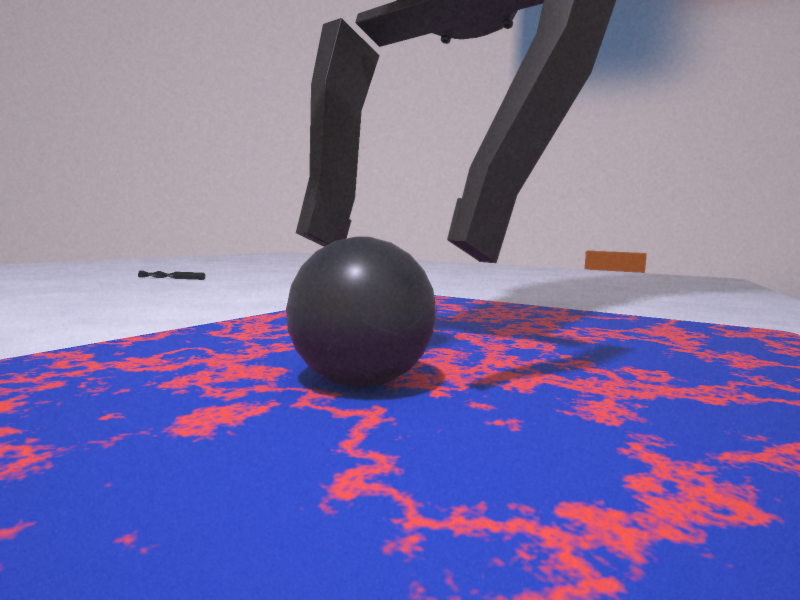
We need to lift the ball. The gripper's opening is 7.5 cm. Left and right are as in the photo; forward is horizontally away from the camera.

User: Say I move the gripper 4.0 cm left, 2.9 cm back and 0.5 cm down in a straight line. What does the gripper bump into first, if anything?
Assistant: Nothing
